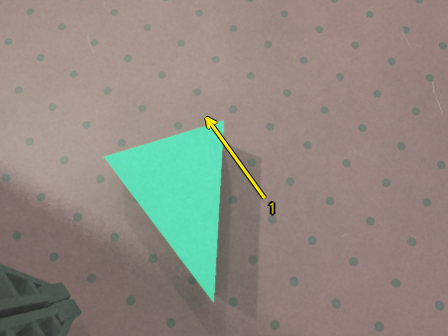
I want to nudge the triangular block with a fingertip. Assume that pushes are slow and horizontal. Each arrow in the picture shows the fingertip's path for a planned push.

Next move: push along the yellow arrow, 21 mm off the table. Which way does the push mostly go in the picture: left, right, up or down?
up

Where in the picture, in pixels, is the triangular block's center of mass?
(182, 195)

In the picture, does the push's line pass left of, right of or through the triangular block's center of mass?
Right of it

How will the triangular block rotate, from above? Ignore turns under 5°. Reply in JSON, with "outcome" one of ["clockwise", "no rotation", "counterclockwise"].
{"outcome": "counterclockwise"}
